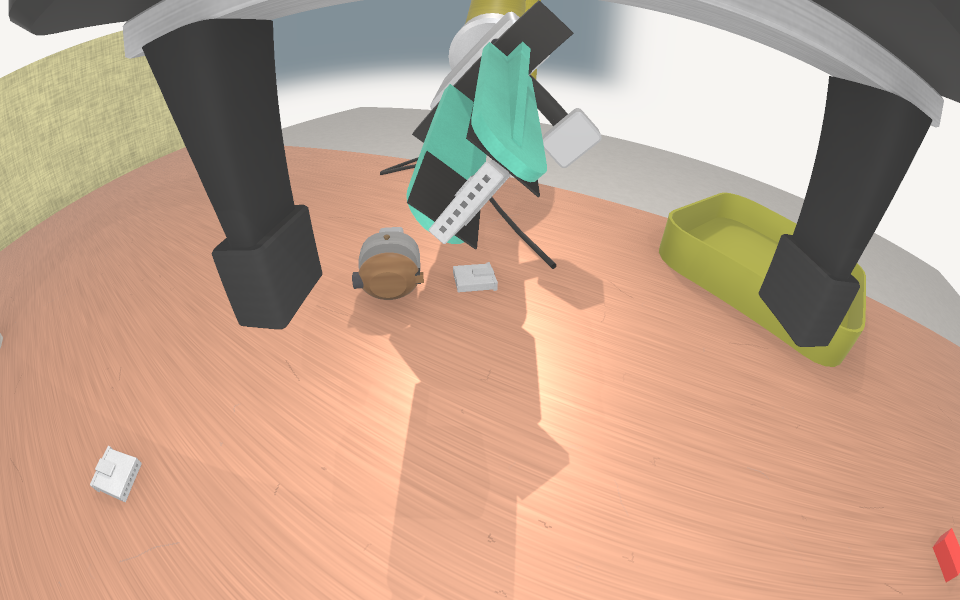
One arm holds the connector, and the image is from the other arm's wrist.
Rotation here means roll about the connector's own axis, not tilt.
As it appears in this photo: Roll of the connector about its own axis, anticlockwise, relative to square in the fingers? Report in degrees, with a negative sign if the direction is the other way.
6
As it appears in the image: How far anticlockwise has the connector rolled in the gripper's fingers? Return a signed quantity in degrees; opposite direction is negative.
6
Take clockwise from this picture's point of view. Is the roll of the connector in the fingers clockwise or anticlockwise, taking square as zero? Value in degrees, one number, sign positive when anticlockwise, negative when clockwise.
6
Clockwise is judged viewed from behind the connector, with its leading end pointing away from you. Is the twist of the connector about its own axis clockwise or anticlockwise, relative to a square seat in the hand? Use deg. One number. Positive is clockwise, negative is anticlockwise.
6
